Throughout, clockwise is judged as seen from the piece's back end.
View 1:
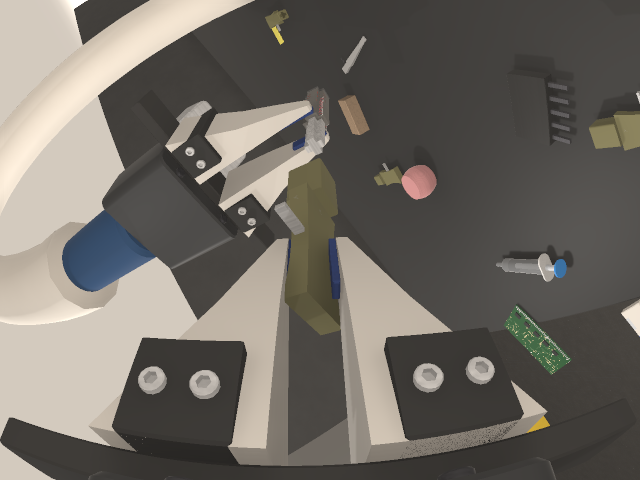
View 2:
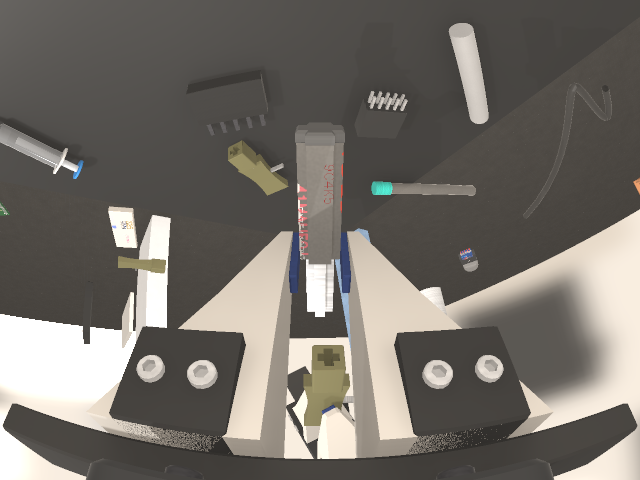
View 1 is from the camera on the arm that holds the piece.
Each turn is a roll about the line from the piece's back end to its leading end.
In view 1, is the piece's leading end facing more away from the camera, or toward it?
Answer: Away
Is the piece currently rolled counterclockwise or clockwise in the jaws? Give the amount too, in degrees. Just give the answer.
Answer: 27° counterclockwise
